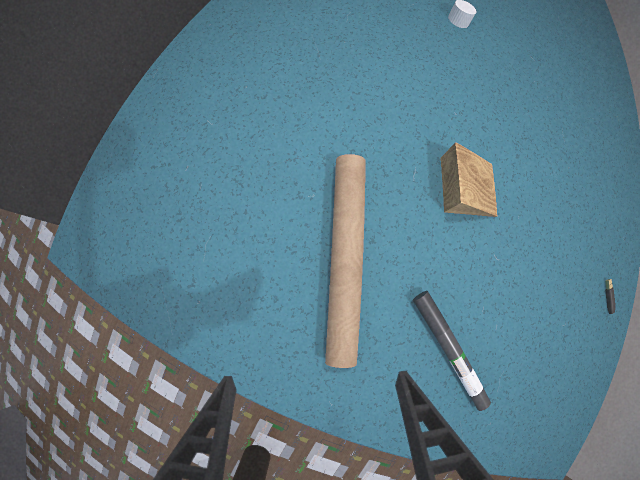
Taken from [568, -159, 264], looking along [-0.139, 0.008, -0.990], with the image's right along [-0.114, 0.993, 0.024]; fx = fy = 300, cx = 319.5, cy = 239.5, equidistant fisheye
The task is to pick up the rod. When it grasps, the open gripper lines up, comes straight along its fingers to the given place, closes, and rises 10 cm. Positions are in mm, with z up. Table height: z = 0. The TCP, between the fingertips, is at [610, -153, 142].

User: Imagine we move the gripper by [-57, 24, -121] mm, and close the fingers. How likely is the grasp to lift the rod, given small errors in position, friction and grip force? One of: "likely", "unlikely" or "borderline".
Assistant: borderline
